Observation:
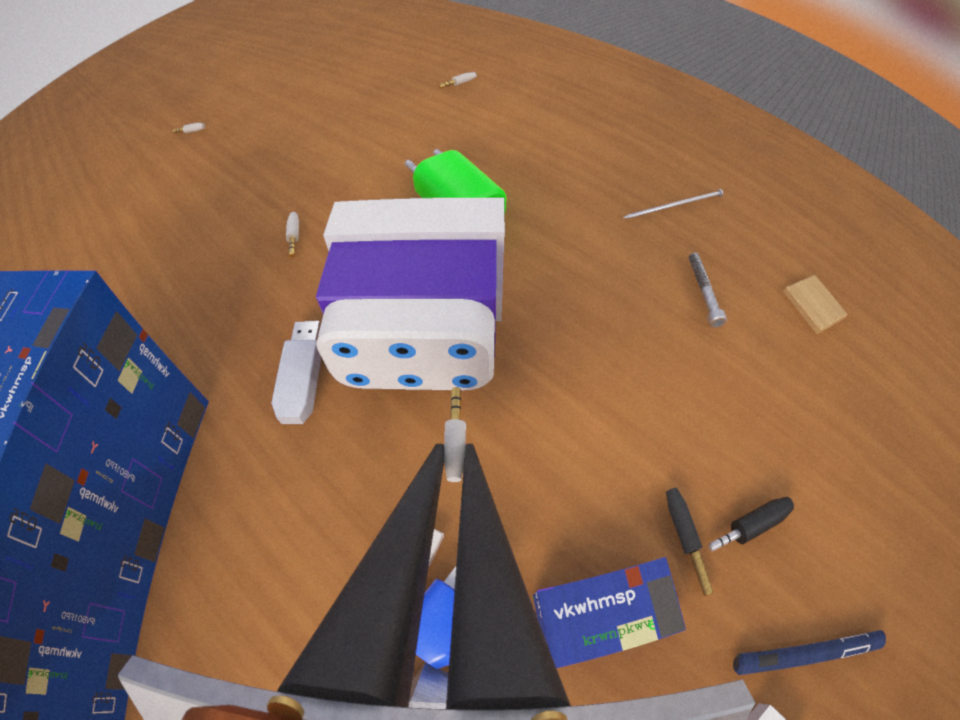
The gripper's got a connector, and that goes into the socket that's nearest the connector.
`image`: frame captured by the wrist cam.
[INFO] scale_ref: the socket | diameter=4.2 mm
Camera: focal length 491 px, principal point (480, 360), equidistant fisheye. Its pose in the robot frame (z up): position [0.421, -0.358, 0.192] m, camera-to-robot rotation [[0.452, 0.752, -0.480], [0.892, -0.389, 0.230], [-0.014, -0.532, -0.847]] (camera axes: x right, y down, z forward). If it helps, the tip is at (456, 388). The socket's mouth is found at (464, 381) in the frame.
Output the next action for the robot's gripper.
Shift the connector 3 mm right and 3 mm farther from the camera. Then slide it straight in.
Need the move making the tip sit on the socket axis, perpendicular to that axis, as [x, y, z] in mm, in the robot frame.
[1.3, 2.4, -2.7]
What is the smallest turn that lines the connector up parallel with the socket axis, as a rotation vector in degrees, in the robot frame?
[1, 1, -1]
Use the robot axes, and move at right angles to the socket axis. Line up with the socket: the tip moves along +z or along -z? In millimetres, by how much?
-z, 3 mm
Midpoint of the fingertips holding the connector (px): (454, 452)
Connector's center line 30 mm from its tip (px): (454, 467)
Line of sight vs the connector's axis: 60°
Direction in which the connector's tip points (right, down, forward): [0.00, -0.83, 0.55]
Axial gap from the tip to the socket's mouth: 4 mm
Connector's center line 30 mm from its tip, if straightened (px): (452, 468)
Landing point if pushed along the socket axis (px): (457, 377)
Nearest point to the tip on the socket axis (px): (464, 392)
